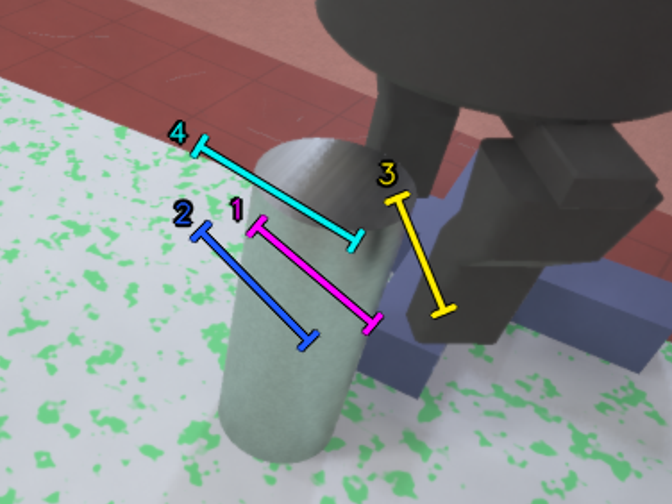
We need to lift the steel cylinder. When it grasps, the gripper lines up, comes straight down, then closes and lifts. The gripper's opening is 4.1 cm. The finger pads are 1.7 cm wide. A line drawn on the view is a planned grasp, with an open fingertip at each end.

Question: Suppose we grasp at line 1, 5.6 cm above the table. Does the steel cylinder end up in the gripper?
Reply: Yes.
